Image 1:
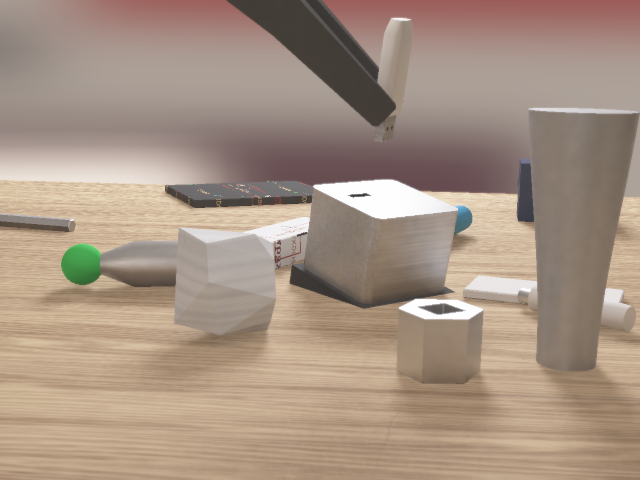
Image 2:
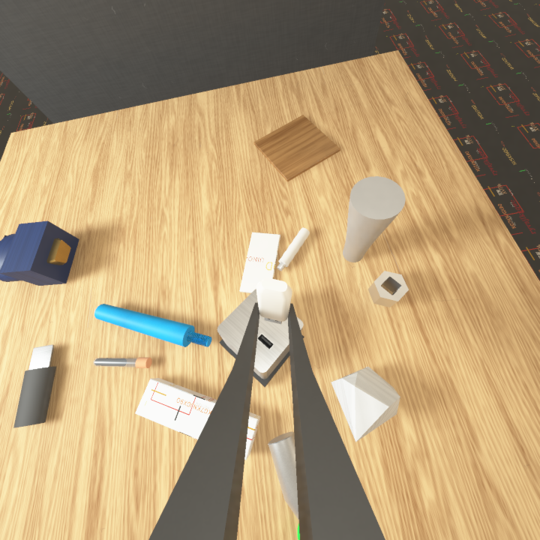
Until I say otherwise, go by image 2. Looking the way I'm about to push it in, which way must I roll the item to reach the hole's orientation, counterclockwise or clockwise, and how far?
Clockwise, 27°.
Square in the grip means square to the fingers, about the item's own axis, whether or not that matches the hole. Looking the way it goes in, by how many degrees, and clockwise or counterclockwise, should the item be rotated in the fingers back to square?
It should be rotated 12° counterclockwise back to square.
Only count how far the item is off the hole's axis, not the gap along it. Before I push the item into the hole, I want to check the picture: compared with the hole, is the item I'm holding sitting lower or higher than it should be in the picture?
higher
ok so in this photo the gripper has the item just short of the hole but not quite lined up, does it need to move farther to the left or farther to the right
farther to the left
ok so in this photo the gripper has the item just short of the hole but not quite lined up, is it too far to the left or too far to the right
too far to the right
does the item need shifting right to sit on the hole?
no
